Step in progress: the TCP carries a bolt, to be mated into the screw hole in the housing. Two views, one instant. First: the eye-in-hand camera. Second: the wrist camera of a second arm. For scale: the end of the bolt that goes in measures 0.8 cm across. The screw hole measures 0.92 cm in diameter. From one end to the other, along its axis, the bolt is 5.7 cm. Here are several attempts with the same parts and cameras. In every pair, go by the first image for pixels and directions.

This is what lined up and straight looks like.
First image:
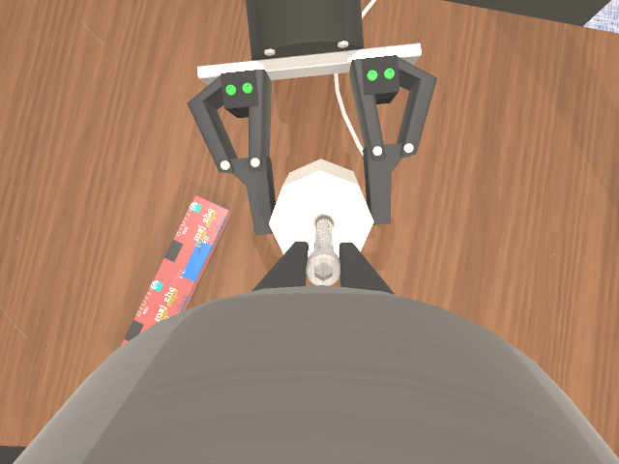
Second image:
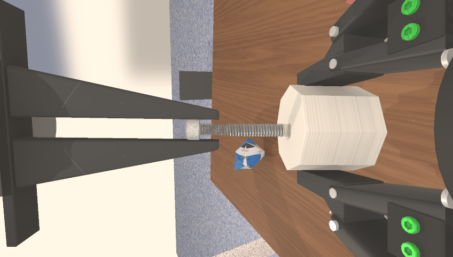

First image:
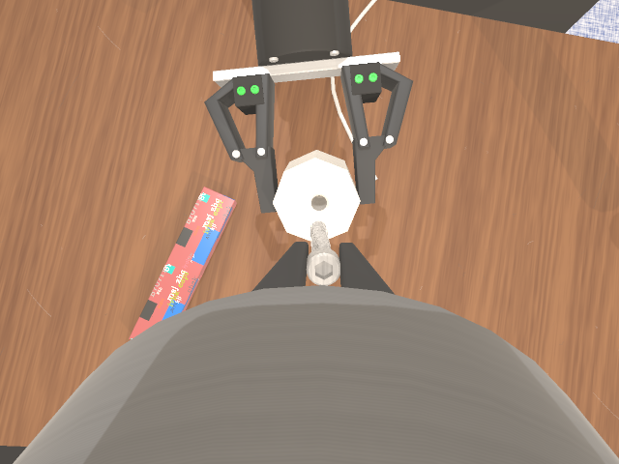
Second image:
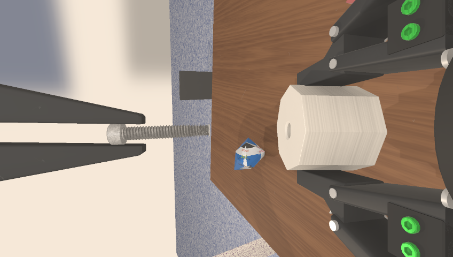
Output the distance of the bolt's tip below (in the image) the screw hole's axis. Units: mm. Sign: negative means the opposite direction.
1
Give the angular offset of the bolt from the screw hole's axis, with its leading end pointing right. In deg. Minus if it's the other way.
-3
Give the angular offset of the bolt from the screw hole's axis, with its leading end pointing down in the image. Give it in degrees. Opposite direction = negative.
2
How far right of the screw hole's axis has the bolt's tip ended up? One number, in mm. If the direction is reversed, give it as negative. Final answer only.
0
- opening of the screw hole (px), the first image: (319, 203)

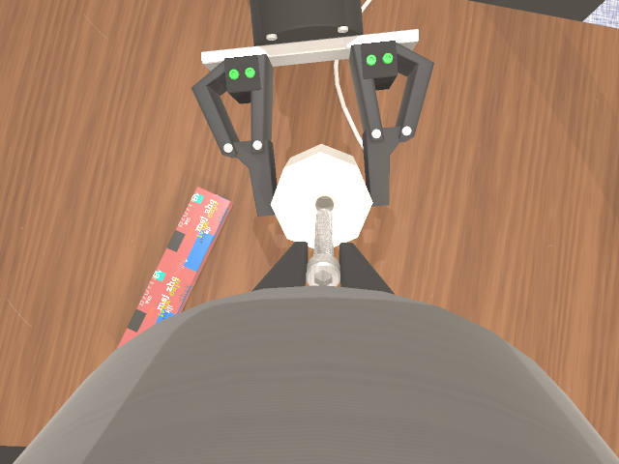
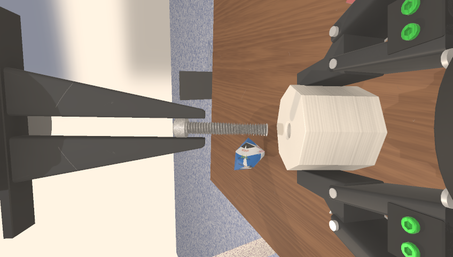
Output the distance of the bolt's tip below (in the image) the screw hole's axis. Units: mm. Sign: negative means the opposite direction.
2
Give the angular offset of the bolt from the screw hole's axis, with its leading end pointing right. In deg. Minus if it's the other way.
0
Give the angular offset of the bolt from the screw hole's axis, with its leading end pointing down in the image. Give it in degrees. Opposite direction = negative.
-8
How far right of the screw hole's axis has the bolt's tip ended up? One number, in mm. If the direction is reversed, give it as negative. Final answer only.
0
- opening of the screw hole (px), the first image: (324, 205)

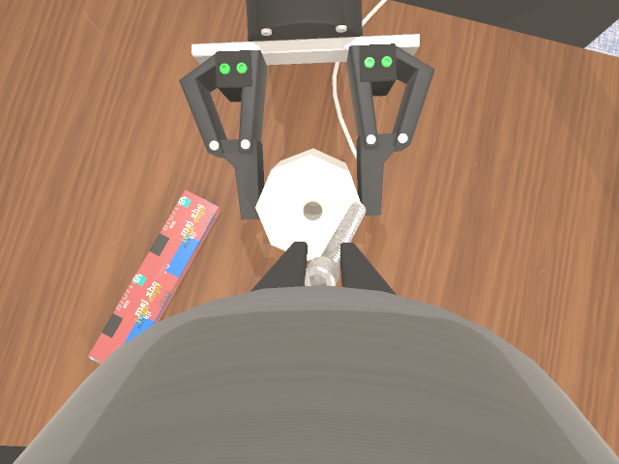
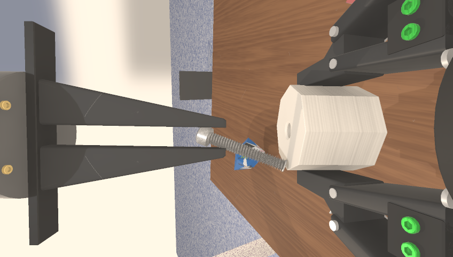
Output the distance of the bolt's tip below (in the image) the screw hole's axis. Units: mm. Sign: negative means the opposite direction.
-2
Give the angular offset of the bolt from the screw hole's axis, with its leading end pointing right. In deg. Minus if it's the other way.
18
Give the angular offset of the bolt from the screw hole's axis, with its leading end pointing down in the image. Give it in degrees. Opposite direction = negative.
-16
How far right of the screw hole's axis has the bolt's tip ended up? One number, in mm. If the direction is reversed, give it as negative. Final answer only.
21
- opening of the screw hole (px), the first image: (312, 211)
